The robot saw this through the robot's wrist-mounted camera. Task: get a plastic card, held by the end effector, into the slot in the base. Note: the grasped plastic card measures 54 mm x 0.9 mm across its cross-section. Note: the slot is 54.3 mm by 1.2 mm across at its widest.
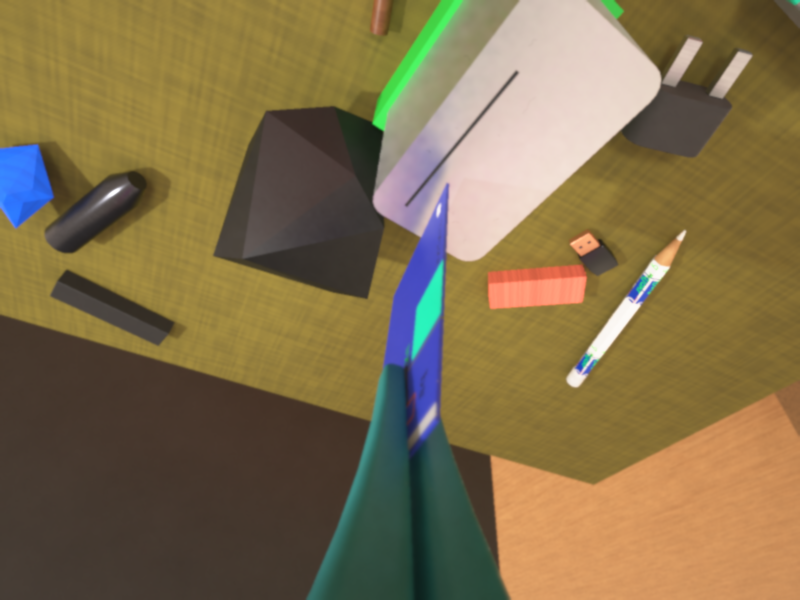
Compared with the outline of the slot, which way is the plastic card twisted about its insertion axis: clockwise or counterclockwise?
It's twisted counterclockwise.

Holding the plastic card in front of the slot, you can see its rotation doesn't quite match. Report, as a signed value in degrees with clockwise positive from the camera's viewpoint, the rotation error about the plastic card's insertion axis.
-15.3 degrees

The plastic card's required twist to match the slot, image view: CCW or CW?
CW

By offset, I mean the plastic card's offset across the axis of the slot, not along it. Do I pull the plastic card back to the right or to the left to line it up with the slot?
right

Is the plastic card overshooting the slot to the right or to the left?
left

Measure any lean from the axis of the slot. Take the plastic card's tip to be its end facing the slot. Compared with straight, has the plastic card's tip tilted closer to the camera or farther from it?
Farther from the camera.

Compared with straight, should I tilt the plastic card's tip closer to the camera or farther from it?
Closer to the camera.

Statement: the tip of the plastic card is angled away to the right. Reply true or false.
true

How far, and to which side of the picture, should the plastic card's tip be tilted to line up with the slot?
2.2° to the left

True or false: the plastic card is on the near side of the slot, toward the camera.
False
